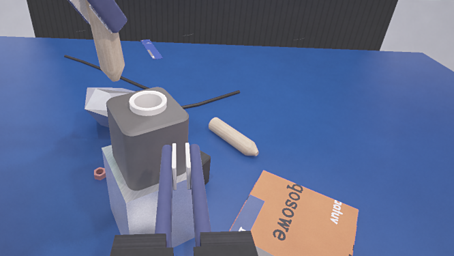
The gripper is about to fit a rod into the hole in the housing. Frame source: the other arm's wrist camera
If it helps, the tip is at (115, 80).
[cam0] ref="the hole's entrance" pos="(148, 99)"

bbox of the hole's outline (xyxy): [133, 92, 162, 107]
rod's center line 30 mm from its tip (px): (105, 33)
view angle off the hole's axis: 59°
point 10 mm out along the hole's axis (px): (147, 84)
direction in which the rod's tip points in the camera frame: [0.11, 0.91, 0.39]
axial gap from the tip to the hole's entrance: 0.13 cm
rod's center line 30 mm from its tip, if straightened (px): (110, 34)
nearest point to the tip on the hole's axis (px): (148, 97)
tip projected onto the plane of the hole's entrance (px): (115, 81)
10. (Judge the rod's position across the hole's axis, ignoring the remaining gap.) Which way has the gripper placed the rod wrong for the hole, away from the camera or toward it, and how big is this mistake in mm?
Away from the camera, 24.7 mm.
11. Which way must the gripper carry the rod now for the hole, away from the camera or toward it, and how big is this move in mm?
Toward the camera, 24.7 mm.
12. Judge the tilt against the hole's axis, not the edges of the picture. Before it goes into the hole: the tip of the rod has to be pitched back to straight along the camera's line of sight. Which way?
Away from the lens
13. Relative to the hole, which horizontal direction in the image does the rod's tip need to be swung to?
Left
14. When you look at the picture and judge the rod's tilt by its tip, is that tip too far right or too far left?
The tip is too far right.
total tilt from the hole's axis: 10°
